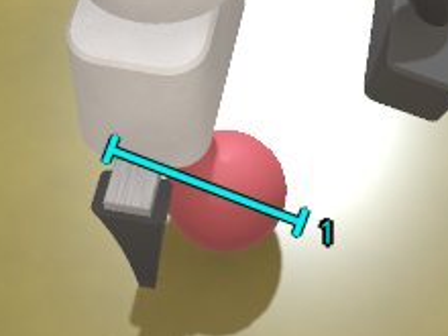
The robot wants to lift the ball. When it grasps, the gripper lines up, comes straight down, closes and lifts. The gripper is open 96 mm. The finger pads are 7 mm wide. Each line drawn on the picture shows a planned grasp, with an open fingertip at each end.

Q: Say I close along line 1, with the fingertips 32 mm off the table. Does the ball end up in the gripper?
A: Yes
